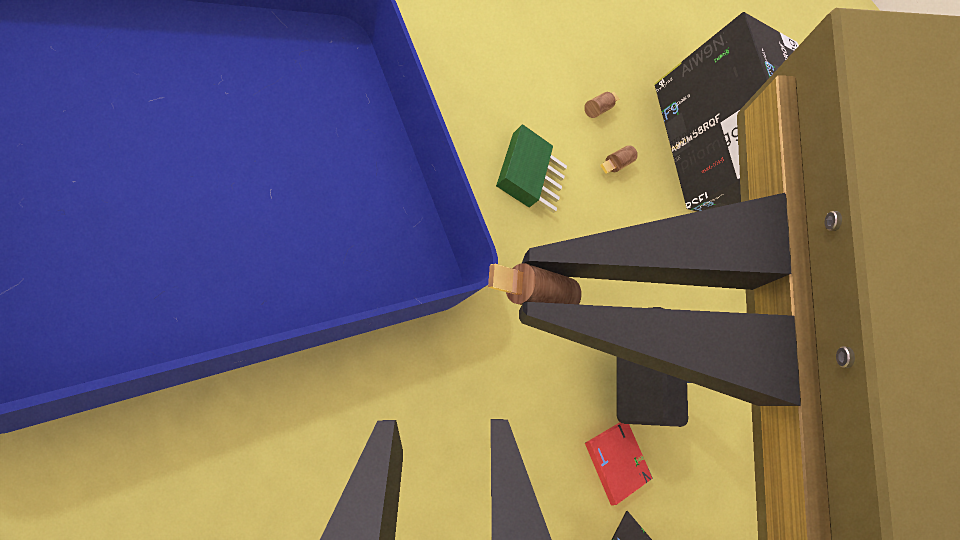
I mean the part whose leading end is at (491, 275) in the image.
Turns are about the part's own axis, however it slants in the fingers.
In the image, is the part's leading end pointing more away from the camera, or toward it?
Toward
